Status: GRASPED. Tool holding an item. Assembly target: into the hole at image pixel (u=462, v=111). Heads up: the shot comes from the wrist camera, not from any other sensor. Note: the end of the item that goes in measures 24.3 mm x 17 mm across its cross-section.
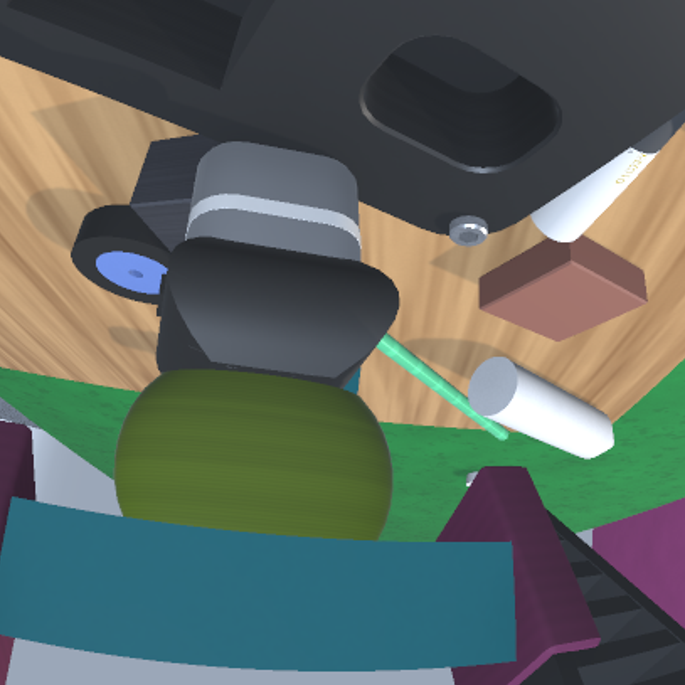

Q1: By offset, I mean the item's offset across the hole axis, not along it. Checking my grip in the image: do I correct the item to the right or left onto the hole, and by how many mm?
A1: Right, 25.6 mm
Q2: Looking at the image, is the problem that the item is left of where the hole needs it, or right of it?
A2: It's left of it.
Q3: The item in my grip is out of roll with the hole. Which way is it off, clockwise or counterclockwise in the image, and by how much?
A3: Counterclockwise, by 14°.
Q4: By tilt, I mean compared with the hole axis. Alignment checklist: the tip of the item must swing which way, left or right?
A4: right
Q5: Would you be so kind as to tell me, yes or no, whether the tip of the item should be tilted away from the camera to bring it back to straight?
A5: No
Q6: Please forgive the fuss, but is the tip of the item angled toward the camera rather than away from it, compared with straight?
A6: No
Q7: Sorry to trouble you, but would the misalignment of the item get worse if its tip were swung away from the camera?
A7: Yes
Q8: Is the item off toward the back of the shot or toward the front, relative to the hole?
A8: Toward the back
